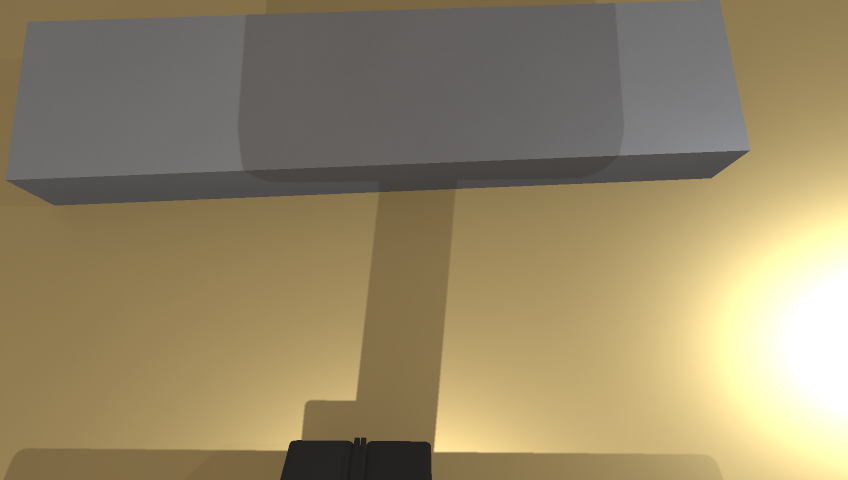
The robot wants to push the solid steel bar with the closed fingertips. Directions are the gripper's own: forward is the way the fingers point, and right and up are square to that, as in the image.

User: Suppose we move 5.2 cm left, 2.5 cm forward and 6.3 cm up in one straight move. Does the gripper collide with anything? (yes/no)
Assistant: no

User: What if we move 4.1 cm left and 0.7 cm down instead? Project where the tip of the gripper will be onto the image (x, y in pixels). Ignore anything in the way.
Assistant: (156, 476)
